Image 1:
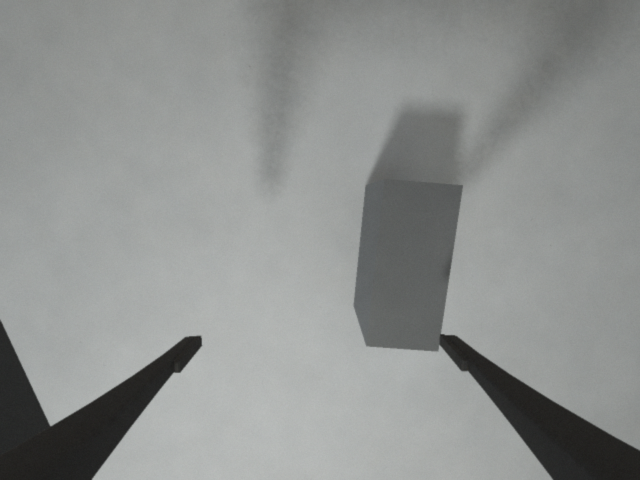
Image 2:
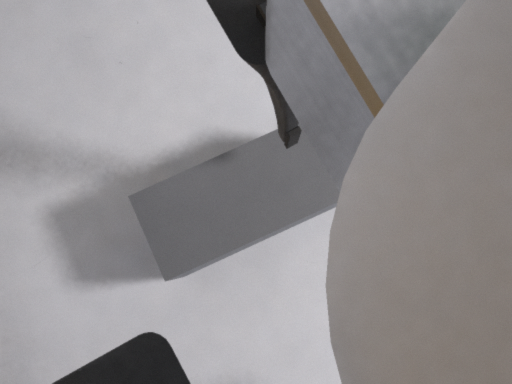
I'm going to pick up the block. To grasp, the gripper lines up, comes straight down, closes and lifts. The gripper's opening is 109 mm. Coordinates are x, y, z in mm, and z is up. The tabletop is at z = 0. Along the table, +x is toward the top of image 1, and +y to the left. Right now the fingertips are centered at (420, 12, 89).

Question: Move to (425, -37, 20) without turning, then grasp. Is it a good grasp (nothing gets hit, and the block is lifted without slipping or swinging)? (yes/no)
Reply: yes

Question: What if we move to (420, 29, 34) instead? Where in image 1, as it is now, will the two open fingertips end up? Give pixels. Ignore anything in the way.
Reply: (212, 298) and (377, 297)

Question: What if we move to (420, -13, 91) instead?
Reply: (256, 342) and (496, 341)

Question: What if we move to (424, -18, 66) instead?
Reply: (276, 312) and (478, 311)

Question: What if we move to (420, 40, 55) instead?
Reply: (180, 310) and (367, 309)
